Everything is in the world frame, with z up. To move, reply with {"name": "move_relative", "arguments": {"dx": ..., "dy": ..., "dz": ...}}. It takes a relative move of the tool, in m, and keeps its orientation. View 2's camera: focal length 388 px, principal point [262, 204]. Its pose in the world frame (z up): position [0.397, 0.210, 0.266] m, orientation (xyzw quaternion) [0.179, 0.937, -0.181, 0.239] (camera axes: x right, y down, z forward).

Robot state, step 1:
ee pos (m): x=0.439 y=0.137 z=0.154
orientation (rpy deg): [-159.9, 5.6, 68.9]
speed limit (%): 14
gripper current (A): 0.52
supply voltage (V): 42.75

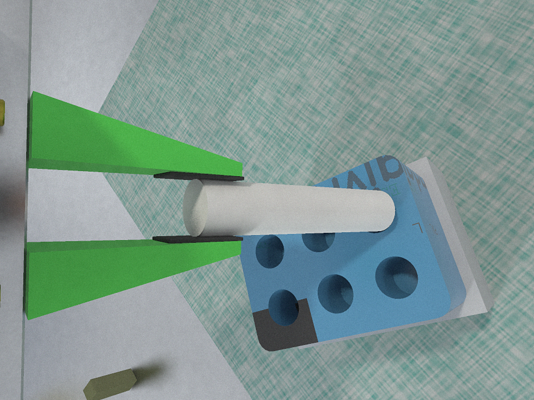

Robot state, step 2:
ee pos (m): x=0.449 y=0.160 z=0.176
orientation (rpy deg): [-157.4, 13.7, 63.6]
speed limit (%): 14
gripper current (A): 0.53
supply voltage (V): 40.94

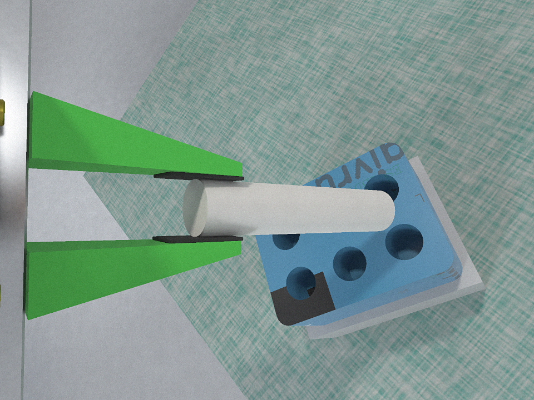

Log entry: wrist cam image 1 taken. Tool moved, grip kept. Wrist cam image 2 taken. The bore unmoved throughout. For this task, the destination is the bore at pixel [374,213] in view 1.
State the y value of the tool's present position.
0.160 m
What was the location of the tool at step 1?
x=0.439 y=0.137 z=0.154
